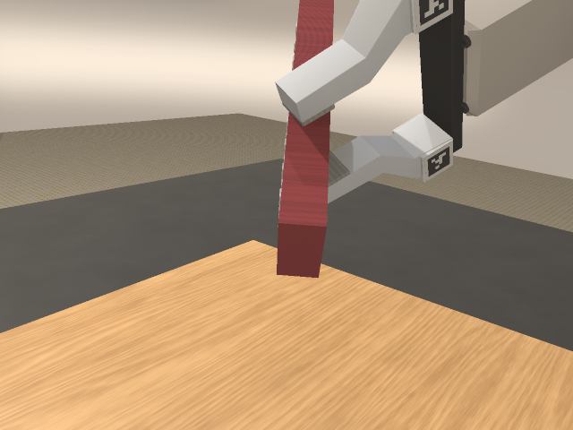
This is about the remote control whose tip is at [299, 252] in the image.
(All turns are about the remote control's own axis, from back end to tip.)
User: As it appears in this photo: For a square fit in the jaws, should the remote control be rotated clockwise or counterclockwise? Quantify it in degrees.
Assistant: counterclockwise, 15°
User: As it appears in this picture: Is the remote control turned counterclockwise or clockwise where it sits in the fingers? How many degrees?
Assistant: clockwise, 15°
